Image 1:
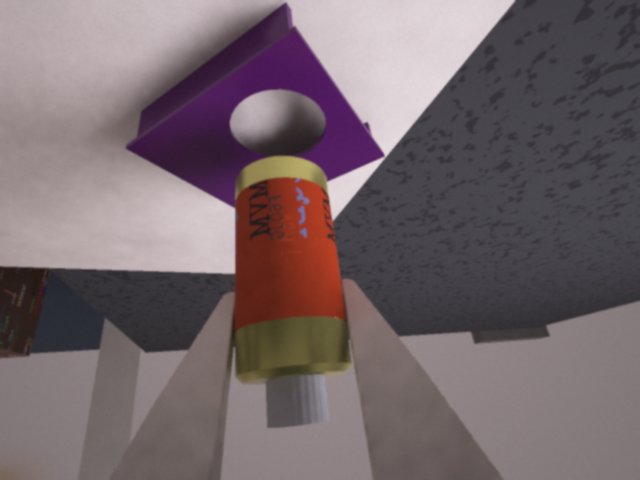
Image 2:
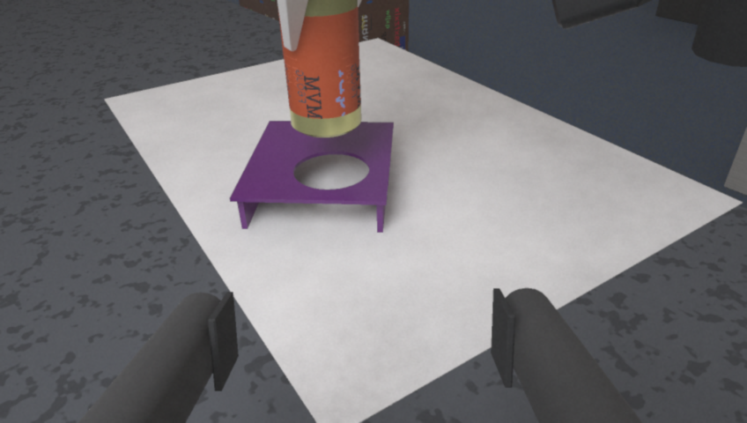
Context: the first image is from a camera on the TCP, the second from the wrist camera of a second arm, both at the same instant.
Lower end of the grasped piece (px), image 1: [281, 181]
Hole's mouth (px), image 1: [279, 129]
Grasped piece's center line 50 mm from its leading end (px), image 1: [290, 308]
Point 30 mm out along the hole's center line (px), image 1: [283, 189]
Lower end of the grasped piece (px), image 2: [326, 123]
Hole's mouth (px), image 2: [331, 169]
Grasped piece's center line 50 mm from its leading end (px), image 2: [319, 21]
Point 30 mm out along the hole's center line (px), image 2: [327, 116]
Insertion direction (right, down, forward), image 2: [0.02, 0.83, 0.56]
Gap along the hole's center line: 25 mm
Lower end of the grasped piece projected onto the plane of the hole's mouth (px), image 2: [329, 168]
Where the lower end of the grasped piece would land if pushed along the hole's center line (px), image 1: [278, 131]
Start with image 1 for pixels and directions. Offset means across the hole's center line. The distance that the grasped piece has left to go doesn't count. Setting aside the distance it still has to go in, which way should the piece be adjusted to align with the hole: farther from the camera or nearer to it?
Nearer
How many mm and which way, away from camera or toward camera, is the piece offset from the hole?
1 mm away from the camera.
